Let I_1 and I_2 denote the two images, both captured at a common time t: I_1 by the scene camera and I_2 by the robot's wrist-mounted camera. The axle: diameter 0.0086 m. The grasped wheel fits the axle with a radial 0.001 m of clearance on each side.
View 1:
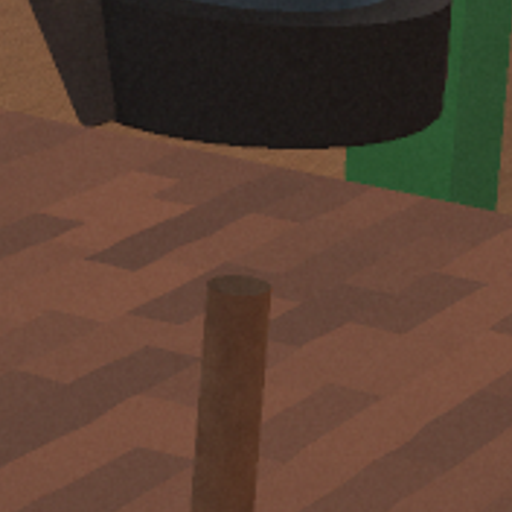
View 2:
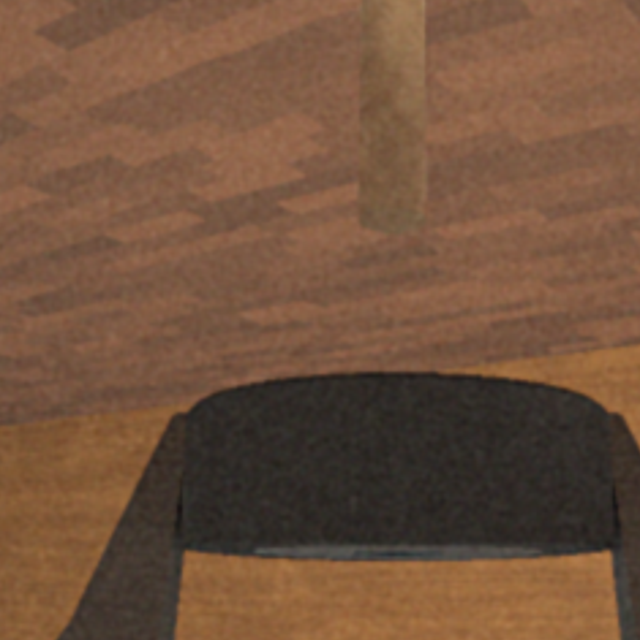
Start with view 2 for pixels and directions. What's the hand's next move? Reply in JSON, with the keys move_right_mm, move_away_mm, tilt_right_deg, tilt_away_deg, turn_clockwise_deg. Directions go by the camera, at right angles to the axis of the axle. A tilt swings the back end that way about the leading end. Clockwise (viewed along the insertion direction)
{"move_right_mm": -0.7, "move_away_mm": 0.2, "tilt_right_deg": 0, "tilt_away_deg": 0, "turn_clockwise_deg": 0}

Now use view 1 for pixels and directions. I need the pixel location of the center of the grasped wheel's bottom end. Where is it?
(256, 100)

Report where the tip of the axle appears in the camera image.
(239, 285)

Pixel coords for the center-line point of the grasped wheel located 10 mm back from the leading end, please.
(262, 26)

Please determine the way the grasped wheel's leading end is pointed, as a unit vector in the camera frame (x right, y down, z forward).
[-0.08, 0.99, 0.12]

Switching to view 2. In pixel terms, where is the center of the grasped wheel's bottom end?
(397, 418)

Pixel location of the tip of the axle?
(392, 220)

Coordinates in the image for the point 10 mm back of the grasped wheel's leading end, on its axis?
(397, 503)

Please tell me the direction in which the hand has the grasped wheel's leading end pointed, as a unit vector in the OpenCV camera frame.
[0.00, -0.98, 0.22]

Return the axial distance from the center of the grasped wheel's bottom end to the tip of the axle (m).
0.025

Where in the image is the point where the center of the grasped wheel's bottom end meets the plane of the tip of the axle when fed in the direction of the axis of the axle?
(397, 219)

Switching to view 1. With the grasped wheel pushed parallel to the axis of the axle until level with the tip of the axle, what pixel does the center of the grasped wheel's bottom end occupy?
(242, 284)
